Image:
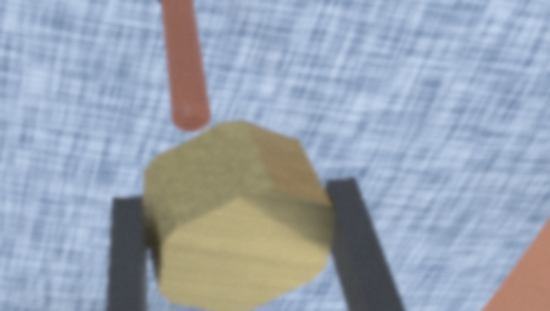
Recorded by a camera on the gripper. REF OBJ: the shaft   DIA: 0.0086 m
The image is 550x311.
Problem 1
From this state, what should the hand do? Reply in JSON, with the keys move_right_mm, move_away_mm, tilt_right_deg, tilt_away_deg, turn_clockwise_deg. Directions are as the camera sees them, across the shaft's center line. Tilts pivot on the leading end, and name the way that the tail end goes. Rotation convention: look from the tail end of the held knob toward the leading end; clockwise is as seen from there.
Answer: {"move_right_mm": -4.4, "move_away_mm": 0.1, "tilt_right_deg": -8, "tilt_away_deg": 0, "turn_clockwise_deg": 0}
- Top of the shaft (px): (192, 123)
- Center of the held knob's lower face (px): (223, 186)
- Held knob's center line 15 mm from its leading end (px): (243, 242)
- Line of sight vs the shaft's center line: 42 degrees
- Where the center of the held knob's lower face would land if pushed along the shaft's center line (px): (212, 120)
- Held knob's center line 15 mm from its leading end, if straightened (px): (232, 245)
